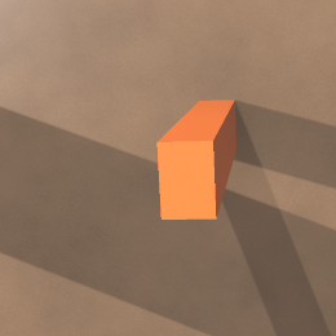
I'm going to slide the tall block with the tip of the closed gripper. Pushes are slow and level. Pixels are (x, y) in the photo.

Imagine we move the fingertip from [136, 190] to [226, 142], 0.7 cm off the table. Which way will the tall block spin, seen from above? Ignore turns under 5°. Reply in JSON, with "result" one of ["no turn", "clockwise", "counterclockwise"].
{"result": "counterclockwise"}

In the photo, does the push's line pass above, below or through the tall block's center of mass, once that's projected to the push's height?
Below it
